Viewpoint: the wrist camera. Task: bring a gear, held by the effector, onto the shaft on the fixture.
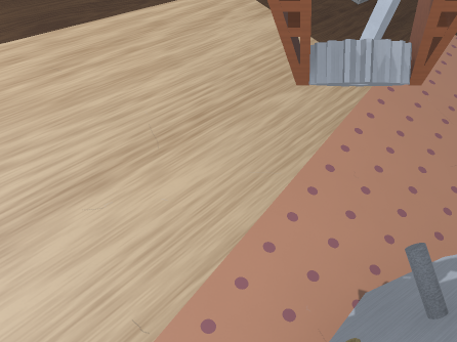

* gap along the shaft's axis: 49 mm
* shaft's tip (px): [415, 246]
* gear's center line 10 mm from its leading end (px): [359, 47]
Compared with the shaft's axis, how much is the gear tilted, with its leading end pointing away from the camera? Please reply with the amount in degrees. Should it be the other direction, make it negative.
+4
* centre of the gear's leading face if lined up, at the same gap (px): [360, 82]
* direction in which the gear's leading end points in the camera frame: [0.00, 0.97, 0.23]
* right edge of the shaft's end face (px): [425, 243]
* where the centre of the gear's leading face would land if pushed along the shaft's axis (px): [412, 244]
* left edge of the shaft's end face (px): [404, 249]
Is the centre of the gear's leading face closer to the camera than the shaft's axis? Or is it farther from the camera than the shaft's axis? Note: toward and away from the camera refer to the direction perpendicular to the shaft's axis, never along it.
farther
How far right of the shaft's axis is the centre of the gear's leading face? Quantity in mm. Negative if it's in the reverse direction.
-1
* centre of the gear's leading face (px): [358, 84]
